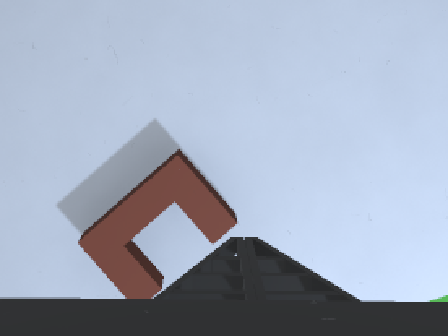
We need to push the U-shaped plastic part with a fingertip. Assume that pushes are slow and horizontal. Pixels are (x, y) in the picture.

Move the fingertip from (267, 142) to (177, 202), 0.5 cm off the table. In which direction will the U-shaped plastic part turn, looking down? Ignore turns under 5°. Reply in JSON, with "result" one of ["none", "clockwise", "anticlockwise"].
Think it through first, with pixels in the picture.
In the picture, it goes mostly left.
The center of mass is at (153, 222).
The push's line passes through the center of mass.
Pushing left, through the center of mass, slides it with almost no turn.
Answer: {"result": "none"}
